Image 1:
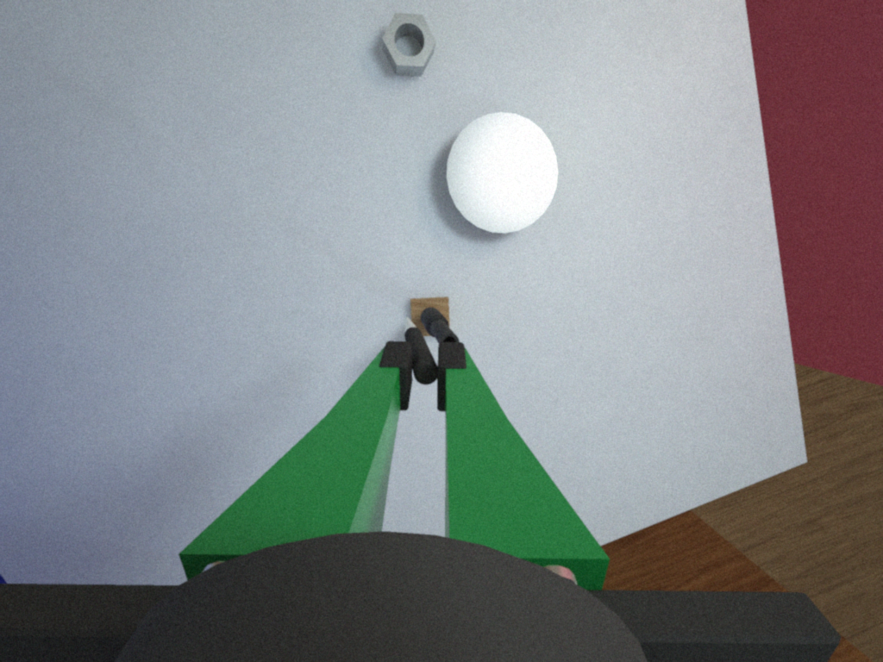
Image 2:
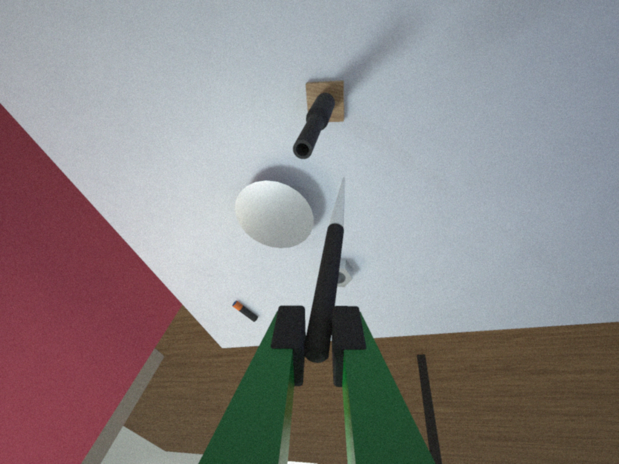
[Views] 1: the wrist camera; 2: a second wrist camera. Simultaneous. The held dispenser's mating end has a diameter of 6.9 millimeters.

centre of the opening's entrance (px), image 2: (302, 149)
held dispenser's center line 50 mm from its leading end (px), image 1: (413, 335)
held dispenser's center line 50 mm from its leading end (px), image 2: (335, 230)
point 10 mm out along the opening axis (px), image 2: (299, 156)
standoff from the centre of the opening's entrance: 3.1 mm

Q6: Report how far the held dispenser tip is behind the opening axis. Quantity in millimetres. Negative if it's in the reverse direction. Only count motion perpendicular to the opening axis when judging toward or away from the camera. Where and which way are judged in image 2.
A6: 7.3
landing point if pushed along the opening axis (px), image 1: (407, 317)
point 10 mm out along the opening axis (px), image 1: (452, 346)
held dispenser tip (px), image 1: (407, 318)
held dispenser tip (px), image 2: (343, 178)
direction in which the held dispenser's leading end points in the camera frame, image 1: [-0.14, -0.19, 0.97]
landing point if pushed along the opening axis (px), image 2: (344, 175)
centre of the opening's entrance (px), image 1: (449, 342)

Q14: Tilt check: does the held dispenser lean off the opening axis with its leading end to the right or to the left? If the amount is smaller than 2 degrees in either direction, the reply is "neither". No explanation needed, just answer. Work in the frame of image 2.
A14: neither

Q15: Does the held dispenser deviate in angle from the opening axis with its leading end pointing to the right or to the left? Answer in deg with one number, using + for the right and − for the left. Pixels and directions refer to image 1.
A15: 0.0
